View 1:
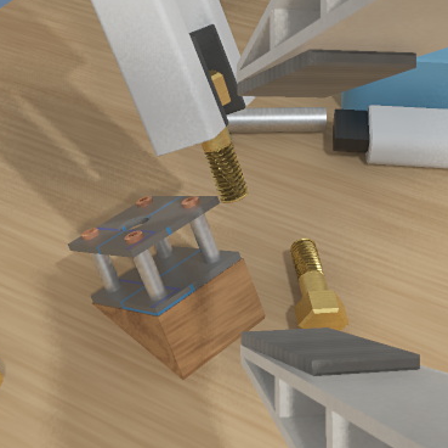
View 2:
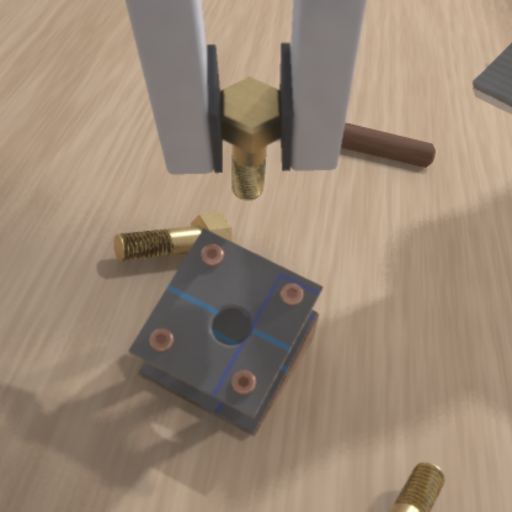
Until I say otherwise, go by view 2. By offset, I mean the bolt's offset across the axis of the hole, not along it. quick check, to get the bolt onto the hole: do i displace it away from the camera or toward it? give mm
toward the camera, 34.3 mm
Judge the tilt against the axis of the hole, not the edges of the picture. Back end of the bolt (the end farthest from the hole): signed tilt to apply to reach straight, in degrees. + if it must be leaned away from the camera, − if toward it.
-3°
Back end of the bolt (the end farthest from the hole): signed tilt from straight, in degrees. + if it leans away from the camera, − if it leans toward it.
3°
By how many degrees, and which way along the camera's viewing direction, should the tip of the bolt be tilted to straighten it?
3° away from the camera
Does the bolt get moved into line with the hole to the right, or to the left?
left
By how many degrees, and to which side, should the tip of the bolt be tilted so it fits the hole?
2° to the right
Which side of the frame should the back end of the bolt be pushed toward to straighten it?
Left
